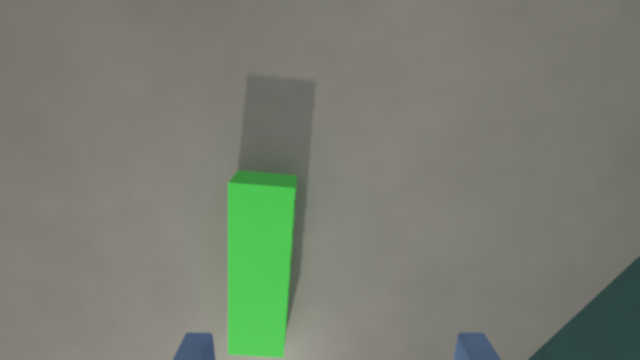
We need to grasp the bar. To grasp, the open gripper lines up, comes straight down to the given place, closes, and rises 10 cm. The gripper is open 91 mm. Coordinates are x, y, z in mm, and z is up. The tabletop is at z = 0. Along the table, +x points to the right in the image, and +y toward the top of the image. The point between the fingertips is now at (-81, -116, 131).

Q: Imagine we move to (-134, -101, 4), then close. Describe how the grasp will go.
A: It's held firmly, and lifts cleanly.
